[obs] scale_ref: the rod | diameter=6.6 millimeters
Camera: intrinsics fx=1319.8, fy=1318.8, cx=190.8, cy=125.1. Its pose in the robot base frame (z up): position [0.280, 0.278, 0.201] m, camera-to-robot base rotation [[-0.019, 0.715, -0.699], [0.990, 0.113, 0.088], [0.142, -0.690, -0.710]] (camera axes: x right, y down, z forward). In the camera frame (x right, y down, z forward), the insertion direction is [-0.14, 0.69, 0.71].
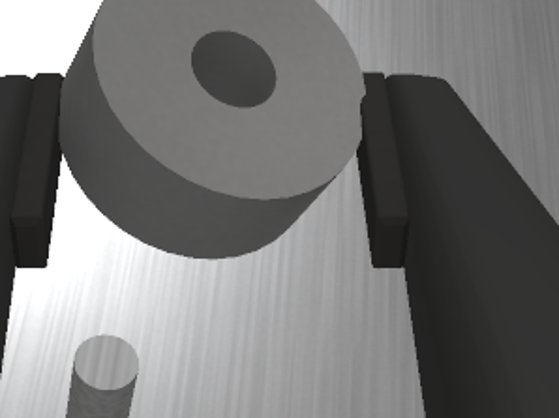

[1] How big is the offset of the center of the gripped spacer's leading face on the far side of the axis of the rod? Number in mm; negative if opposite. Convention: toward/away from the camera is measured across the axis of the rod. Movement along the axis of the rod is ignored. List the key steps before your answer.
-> Leading end at (186, 137), rod at (106, 362)
Gap along the axis ≈ 33.4 mm
Pushed straight on, it lands at (141, 361)
Its miss has a component of 6.6 px farther from the camera
Scale that way ≈ 8.28 px/mm
Offset = 6.6 / 8.28 = 0.8 mm
Answer: 0.8

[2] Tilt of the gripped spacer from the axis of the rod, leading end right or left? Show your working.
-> Leading end at (186, 137)
10 mm back along its center line: (231, 72)
If it were straight, that would be at (204, 49)
The difference has a component of 29.9 px right
At about 12.82 px/mm, that's 29.9 / 12.82 = 2.3 mm
Its upper end leans asin(2.3 / 10) = 13° that way, so its leading end points left
Answer: left

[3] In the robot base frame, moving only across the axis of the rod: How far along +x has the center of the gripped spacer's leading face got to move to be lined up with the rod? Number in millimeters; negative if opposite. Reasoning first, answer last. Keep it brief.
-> Move right ≈ -3.4 mm, along [0.10, 0.99, 0.00]
Move farther from the camera ≈ -0.8 mm, along [-0.99, 0.10, 0.00]
x: -3.4 × 0.1 + -0.8 × -0.99 = 0.5 mm
Answer: 0.5

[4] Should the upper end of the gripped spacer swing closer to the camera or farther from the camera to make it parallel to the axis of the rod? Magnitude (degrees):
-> farther, 9°

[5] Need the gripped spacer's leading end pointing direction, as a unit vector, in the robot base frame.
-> [-0.18, -0.22, -0.96]

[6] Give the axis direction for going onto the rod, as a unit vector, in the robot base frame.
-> [0.00, 0.00, -1.00]

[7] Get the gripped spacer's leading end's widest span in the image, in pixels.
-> 272 px

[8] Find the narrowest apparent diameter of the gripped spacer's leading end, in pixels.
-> 215 px

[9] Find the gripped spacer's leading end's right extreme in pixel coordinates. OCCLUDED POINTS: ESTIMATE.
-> (310, 178)

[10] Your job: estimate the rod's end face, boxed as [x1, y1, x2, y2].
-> [73, 334, 139, 390]

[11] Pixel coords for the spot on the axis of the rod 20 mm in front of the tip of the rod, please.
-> (127, 237)

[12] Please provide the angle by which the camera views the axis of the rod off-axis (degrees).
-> 34°

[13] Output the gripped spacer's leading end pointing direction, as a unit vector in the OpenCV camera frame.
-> [-0.35, 0.51, 0.79]

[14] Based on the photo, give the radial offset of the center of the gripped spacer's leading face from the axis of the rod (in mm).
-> 3.5 mm
